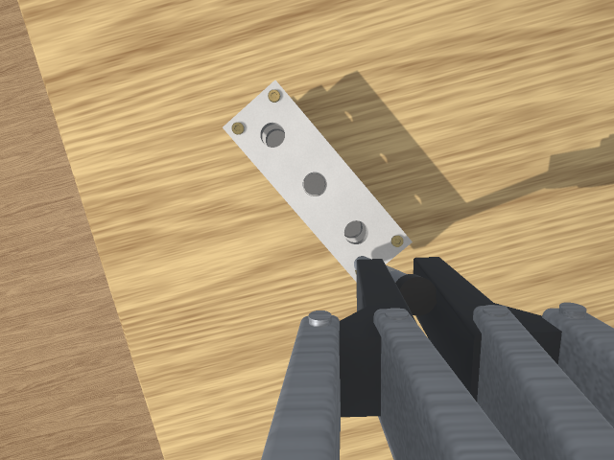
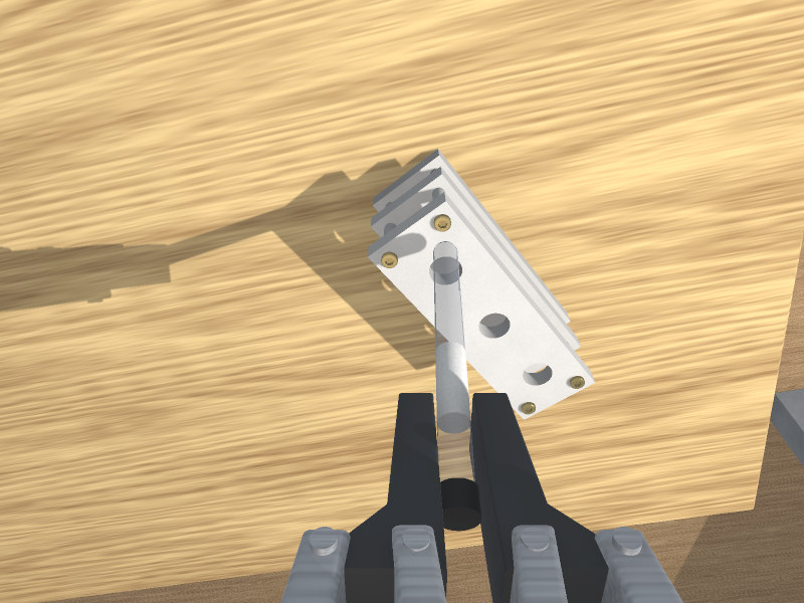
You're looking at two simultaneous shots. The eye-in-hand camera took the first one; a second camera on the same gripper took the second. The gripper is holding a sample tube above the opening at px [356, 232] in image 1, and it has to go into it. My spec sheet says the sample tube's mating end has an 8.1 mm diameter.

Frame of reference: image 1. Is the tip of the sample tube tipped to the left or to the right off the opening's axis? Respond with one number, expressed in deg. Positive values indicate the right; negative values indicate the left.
-1.3
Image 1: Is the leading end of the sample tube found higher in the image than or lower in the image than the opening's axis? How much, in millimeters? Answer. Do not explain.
Lower, 14 mm
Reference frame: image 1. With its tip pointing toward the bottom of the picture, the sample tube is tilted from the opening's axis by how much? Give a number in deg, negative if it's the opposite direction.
6.3
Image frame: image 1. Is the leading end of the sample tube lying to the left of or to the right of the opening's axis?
Right
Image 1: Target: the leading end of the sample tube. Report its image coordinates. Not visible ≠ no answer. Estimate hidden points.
(361, 264)
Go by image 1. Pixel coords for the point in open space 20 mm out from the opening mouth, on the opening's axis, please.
(360, 237)
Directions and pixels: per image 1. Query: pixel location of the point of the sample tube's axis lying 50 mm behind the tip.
(382, 275)
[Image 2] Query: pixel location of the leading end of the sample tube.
(445, 250)
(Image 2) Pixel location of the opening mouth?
(445, 271)
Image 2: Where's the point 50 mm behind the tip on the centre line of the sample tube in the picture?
(450, 359)
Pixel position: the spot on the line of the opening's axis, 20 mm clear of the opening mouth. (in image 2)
(449, 302)
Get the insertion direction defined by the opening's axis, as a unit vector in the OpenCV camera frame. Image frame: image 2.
[0.00, -0.56, 0.83]
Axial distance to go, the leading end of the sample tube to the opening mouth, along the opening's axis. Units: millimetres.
10 mm
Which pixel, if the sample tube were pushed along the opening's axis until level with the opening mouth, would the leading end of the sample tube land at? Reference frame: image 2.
(443, 236)
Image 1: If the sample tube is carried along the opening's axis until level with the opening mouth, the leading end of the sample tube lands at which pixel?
(359, 260)
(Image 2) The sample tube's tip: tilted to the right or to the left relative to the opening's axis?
Right
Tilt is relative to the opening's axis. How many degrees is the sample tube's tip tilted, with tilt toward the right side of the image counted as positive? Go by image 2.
2.4°
